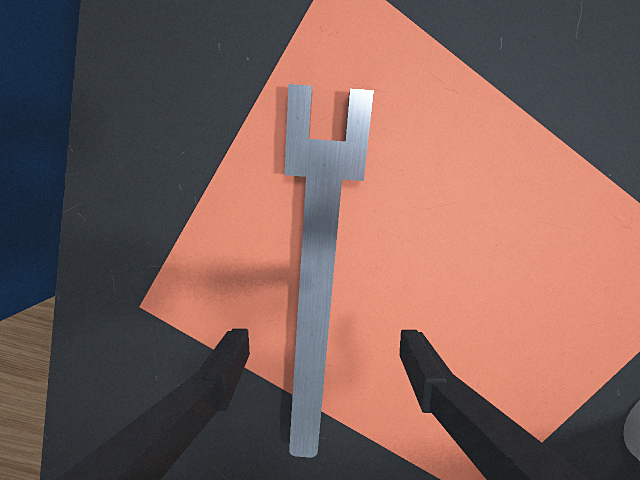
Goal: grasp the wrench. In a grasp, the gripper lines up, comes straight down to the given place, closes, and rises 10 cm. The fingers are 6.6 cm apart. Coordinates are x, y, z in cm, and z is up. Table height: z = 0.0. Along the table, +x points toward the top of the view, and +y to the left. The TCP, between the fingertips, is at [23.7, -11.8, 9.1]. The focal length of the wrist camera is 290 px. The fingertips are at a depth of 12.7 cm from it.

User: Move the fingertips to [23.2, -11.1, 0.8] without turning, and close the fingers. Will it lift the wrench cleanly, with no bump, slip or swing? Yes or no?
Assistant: Yes

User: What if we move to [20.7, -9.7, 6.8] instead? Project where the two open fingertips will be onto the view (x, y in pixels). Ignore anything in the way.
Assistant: [225, 366] and [347, 367]

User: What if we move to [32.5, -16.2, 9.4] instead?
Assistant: [356, 128] and [543, 127]

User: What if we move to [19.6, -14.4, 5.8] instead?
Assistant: [312, 373] and [425, 374]
